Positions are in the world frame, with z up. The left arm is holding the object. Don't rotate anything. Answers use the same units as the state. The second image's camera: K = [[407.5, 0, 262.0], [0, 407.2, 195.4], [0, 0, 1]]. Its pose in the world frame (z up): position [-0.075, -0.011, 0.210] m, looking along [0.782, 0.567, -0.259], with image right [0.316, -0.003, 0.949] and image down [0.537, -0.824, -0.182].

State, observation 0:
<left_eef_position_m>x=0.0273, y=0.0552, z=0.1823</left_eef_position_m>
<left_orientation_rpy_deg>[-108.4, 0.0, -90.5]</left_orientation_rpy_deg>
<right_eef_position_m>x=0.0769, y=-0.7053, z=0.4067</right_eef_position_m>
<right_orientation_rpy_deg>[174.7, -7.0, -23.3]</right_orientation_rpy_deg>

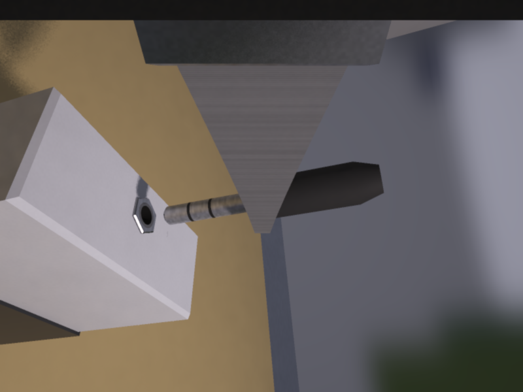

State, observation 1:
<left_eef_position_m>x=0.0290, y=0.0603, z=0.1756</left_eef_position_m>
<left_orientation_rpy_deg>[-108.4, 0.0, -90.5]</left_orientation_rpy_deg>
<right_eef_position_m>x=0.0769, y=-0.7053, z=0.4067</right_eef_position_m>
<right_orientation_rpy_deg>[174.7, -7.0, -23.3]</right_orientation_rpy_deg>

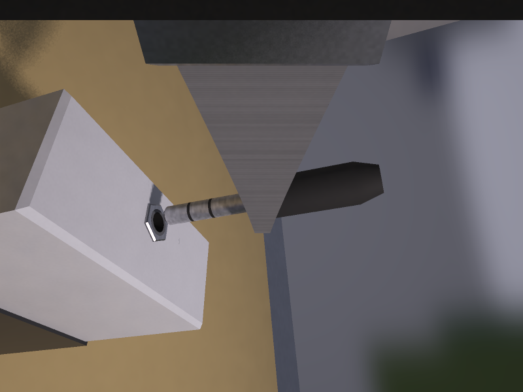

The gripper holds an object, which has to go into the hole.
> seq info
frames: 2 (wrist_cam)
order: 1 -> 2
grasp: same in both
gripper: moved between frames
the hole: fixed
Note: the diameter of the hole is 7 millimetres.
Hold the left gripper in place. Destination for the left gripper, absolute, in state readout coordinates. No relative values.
x=0.0290, y=0.0603, z=0.1756
